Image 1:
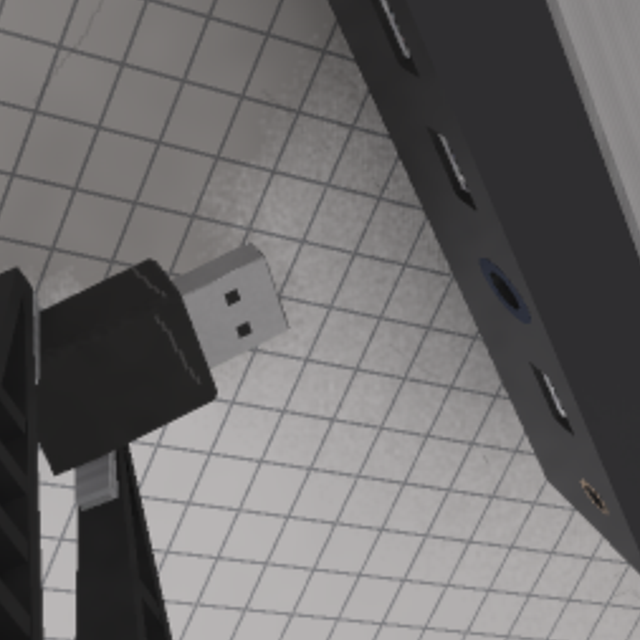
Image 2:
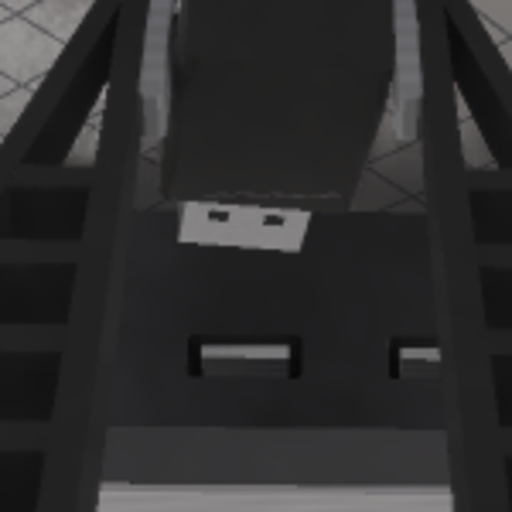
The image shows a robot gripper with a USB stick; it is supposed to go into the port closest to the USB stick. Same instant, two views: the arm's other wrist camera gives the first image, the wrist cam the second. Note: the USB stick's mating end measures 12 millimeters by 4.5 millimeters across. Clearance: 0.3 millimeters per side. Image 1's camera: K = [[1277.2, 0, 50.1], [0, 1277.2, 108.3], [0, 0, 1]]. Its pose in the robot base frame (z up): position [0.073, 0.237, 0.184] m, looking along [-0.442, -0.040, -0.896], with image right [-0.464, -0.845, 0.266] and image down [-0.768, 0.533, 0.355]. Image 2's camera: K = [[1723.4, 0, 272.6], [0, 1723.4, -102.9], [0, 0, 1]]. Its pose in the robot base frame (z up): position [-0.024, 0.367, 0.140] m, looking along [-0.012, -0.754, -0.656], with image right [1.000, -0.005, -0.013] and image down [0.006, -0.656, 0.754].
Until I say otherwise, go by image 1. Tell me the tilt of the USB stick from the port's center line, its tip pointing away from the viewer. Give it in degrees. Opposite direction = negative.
5
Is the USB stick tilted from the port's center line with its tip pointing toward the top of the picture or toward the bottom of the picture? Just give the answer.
Down
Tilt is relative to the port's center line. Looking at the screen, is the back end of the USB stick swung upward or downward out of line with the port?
upward
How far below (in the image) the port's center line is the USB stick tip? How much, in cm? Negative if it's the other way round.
0.0
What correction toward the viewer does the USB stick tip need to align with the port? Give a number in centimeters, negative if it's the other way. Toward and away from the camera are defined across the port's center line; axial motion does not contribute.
0.0
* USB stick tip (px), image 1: (270, 285)
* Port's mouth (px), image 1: (451, 168)
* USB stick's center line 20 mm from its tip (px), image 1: (129, 354)
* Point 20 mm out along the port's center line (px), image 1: (320, 253)
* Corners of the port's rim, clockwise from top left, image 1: (424, 124), (446, 139), (478, 213), (456, 196)
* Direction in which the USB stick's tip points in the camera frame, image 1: [0.90, -0.42, 0.11]
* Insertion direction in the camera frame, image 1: [0.85, -0.53, 0.04]
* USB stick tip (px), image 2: (239, 227)
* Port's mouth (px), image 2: (244, 356)
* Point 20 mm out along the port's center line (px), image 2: (241, 265)
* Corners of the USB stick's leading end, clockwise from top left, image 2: (179, 202), (300, 212), (300, 252), (177, 242)
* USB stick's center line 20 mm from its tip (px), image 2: (267, 115)
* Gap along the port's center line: 2.8 cm
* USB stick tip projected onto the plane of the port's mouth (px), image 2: (244, 356)
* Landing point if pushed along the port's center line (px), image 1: (451, 168)
